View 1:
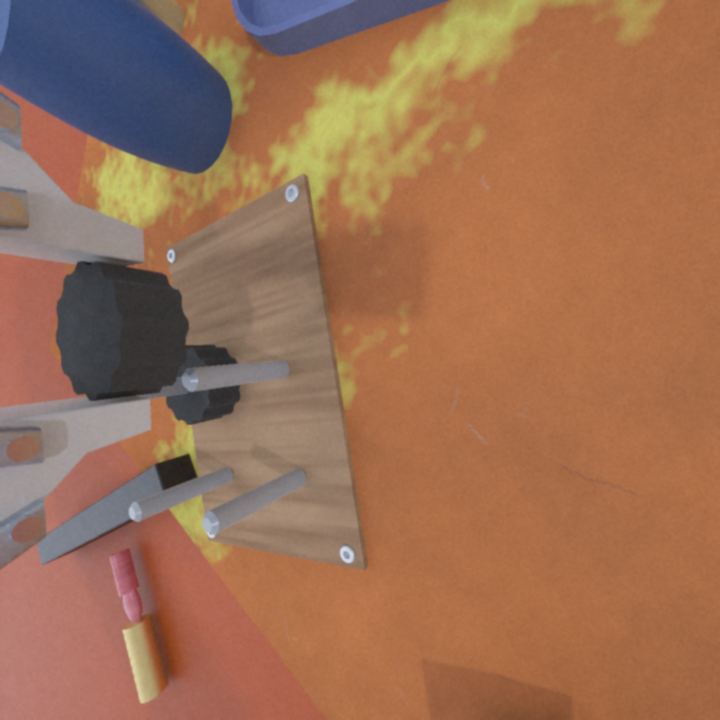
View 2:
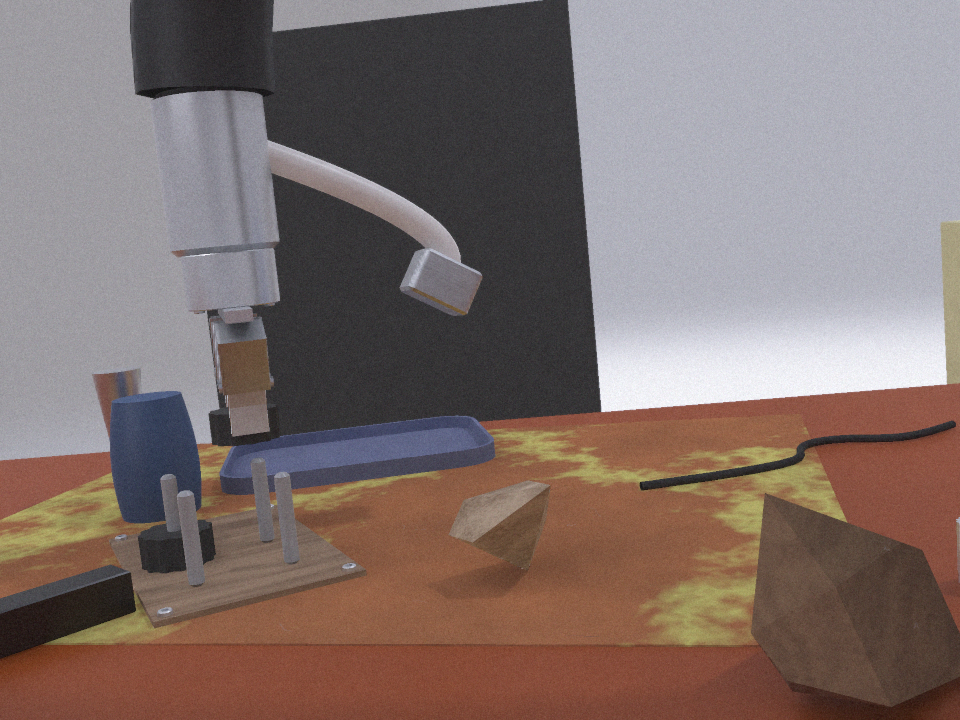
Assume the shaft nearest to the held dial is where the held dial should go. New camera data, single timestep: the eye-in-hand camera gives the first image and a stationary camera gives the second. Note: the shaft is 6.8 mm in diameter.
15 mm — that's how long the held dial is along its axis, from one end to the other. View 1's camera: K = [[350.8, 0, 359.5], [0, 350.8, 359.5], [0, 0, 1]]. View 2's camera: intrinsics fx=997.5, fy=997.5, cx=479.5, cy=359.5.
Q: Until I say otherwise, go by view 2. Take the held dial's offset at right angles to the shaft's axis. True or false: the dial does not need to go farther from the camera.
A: True
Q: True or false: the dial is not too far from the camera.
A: False
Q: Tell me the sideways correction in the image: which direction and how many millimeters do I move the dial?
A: Right, 3.8 mm
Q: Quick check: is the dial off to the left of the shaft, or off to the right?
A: It's off to the left.
